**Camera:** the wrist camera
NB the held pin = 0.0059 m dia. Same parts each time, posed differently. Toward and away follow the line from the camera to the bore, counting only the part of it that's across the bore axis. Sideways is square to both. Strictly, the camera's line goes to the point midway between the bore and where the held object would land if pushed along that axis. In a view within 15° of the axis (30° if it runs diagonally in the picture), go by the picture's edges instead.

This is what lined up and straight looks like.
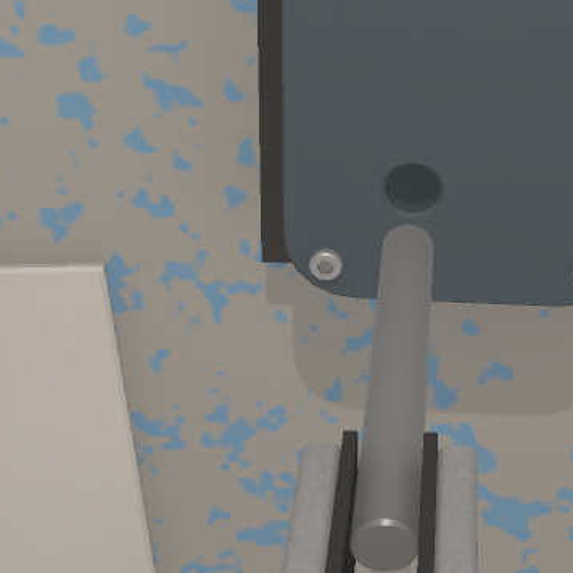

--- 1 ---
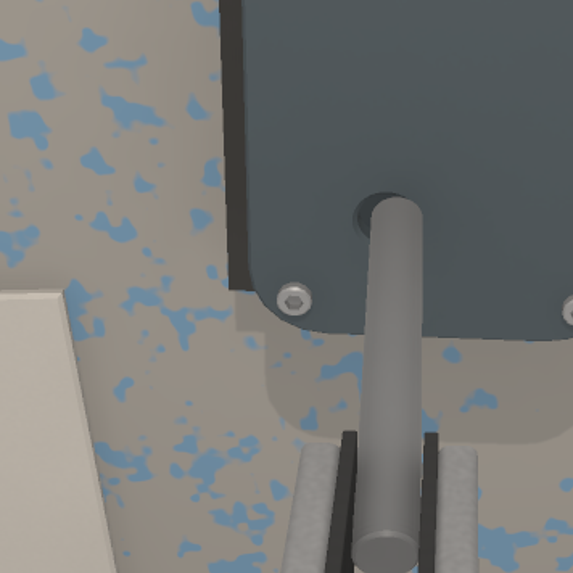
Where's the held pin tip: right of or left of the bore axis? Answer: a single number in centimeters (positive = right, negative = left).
0.1
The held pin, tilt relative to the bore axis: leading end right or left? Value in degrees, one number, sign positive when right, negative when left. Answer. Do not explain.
-2
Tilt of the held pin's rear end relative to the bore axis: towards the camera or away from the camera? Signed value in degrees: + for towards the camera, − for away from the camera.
-5
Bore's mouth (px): (386, 221)
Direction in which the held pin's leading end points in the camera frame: [-0.07, -0.55, 0.83]
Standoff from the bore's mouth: 0.2 cm

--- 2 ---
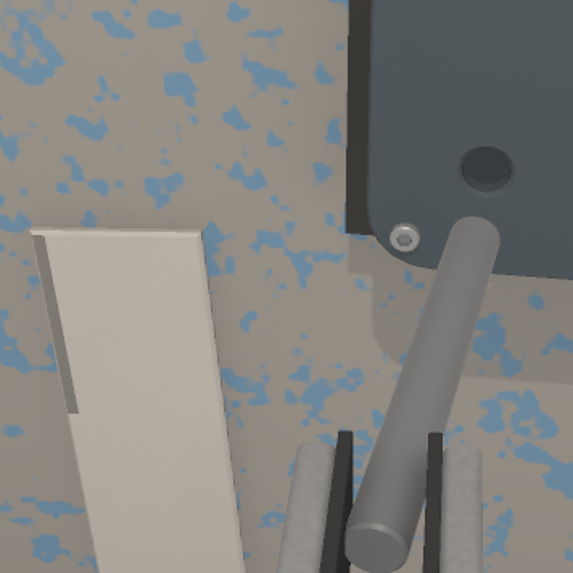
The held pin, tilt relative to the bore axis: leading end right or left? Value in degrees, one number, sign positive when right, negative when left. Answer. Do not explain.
6
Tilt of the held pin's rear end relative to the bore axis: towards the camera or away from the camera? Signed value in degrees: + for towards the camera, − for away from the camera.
-2
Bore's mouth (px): (486, 172)
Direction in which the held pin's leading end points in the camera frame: [0.13, -0.49, 0.86]
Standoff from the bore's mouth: 2.7 cm

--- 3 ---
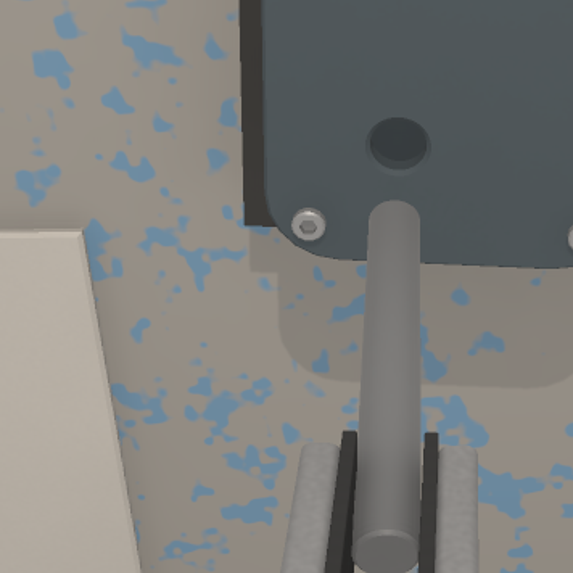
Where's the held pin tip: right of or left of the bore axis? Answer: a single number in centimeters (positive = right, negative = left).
0.0
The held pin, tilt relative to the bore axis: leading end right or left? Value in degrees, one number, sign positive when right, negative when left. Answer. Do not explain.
-2
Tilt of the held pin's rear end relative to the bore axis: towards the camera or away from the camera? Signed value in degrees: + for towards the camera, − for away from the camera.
-5
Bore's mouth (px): (398, 147)
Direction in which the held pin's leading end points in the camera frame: [-0.08, -0.54, 0.84]
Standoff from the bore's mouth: 1.1 cm

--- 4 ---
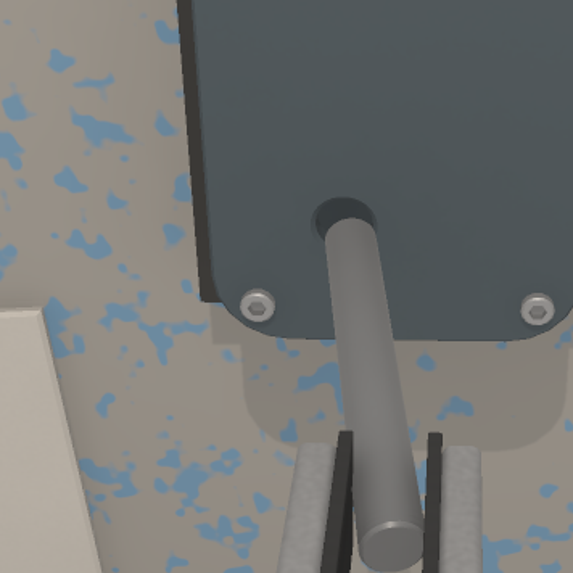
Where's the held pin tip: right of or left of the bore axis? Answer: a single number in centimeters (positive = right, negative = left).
0.1
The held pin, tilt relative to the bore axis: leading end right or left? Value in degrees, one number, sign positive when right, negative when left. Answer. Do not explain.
-9
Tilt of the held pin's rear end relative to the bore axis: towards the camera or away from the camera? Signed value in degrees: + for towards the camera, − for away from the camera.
-1
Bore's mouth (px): (343, 226)
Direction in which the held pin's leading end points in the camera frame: [-0.19, -0.48, 0.85]
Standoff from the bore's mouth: 0.5 cm

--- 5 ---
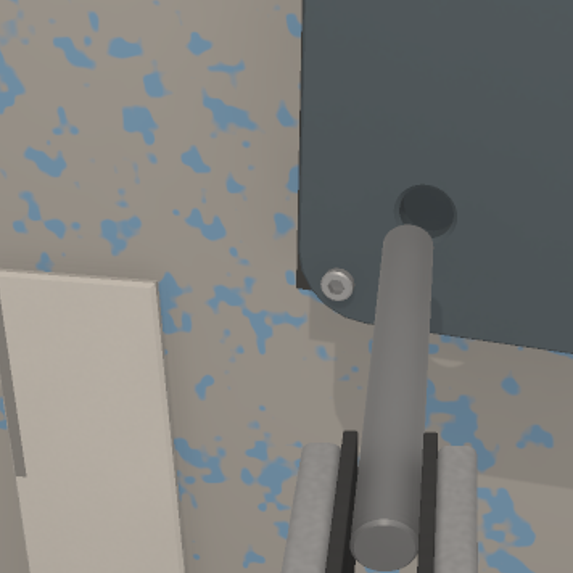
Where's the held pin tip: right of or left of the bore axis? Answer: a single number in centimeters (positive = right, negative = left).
0.0
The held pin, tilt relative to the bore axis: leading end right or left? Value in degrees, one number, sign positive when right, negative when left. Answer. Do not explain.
-13
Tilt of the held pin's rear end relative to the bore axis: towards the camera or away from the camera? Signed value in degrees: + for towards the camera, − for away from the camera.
-1
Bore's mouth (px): (425, 214)
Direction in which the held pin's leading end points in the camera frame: [-0.05, -0.46, 0.89]
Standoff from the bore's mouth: 0.9 cm
